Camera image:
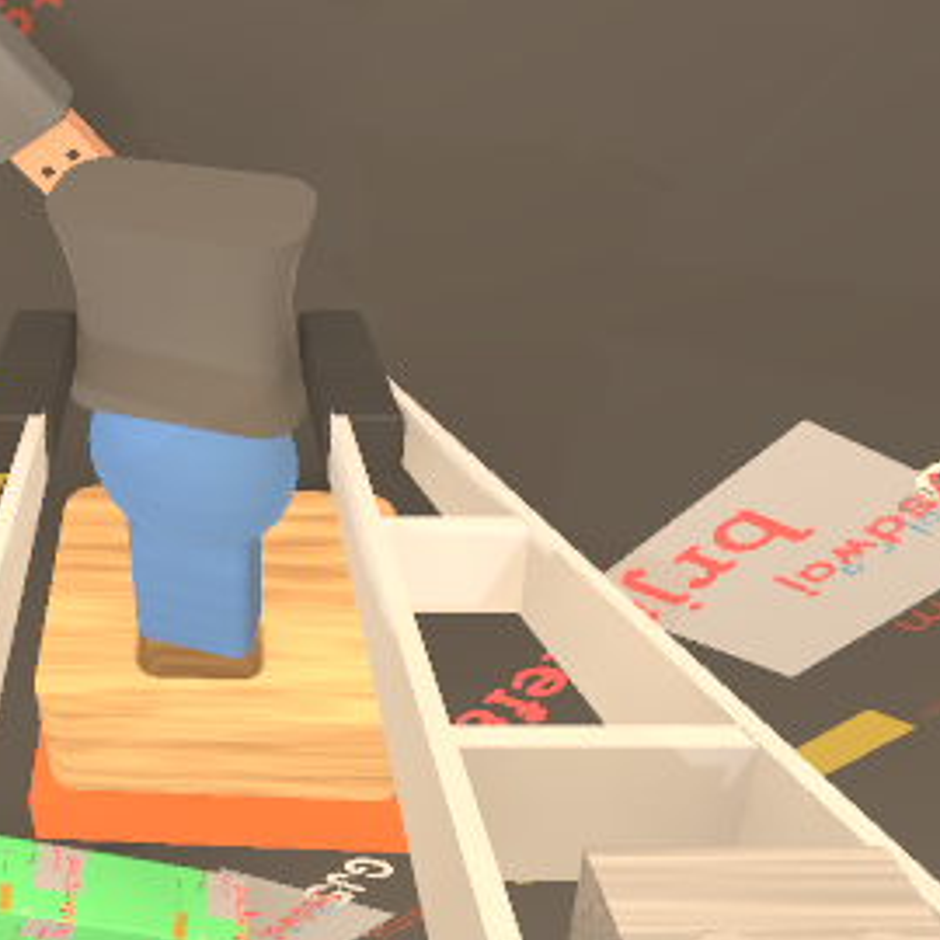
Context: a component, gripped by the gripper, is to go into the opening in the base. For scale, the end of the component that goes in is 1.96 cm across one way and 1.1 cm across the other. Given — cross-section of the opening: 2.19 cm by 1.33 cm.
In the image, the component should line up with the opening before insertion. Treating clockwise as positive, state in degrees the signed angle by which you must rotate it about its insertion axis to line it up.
-13.3°
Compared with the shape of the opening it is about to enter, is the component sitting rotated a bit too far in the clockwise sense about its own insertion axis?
Yes
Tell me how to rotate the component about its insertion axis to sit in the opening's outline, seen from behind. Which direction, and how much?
Counterclockwise, 13.3 degrees
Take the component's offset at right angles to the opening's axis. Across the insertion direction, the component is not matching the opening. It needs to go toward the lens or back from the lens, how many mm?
Back from the lens, 3 mm.
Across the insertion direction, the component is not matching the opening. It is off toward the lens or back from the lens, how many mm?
Toward the lens, 3 mm.
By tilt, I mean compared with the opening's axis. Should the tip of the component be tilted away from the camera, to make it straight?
Yes
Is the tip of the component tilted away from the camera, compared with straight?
No
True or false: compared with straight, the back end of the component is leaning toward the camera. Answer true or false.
false
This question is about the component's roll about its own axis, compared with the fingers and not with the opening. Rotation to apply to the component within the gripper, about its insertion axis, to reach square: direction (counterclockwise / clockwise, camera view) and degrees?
counterclockwise, 15.8°
